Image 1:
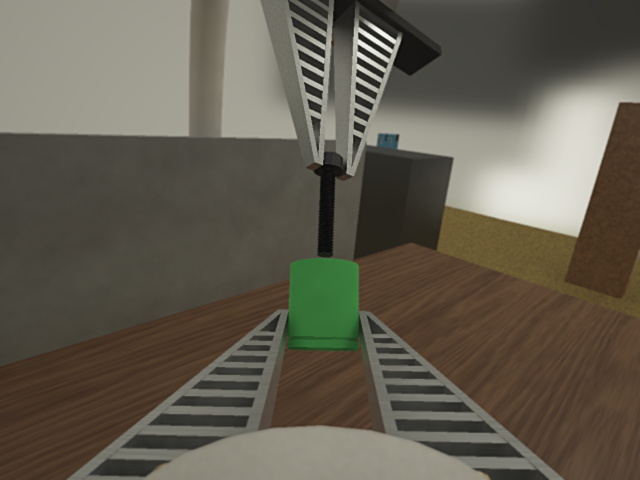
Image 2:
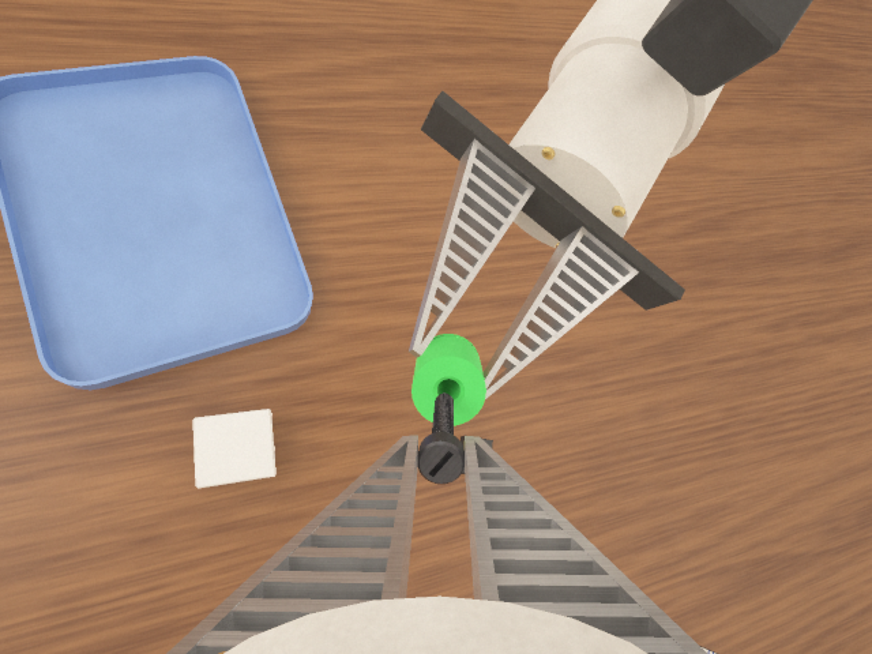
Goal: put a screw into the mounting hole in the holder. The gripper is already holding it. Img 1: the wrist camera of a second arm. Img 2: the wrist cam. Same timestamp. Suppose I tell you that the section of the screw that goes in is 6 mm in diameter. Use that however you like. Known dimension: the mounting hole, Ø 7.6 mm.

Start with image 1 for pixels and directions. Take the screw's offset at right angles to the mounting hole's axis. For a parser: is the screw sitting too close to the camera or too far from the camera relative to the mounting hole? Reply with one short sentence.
It is too far from the camera.

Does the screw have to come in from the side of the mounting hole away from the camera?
Yes

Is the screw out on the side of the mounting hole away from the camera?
Yes
